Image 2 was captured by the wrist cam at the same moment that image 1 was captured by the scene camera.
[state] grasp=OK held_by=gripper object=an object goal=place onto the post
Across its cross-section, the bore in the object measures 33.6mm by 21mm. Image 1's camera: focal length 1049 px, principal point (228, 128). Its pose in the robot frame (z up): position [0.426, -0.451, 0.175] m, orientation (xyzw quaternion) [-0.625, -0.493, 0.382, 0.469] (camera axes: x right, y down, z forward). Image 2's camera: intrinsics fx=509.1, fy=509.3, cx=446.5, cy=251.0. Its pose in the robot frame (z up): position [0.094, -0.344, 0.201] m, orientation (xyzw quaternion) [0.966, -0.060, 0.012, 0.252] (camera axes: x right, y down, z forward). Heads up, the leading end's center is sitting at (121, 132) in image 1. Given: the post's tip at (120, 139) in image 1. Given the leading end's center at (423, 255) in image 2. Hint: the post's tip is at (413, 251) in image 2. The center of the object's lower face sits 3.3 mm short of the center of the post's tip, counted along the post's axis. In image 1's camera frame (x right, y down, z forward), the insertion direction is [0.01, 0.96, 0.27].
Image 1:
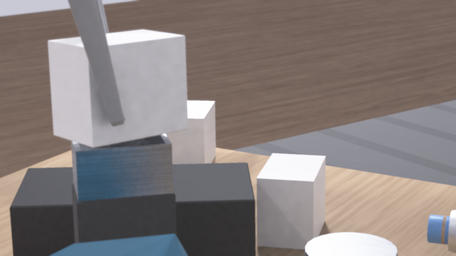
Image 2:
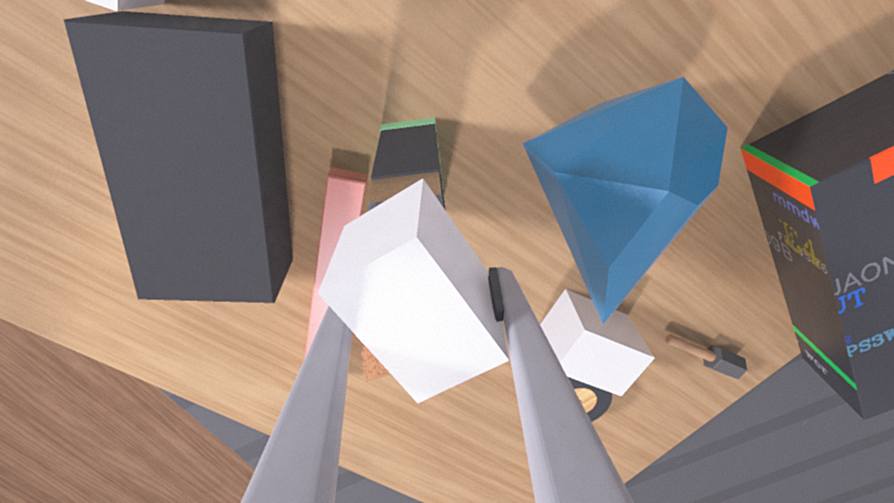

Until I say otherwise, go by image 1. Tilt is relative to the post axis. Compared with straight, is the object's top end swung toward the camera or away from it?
The top end is swung away from the camera.
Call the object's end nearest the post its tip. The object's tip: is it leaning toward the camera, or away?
toward
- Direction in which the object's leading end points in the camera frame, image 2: [0.00, -0.49, 0.87]
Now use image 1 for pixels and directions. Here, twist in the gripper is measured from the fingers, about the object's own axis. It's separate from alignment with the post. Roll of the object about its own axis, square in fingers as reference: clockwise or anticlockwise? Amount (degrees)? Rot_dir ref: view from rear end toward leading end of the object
Anticlockwise, 32 deg
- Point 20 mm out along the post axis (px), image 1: (117, 82)
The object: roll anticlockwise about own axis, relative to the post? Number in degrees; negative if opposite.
+26
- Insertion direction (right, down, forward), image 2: [-0.05, -0.48, 0.87]
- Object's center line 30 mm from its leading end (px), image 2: (417, 322)
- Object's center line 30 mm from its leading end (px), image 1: (117, 44)
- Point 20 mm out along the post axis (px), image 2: (412, 290)
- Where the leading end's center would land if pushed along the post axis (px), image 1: (121, 142)
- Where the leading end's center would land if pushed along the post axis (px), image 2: (423, 249)
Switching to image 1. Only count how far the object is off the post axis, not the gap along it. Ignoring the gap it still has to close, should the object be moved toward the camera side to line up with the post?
No
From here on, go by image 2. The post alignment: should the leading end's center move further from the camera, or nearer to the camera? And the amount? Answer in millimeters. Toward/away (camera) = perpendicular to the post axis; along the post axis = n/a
Further, 0.5 mm
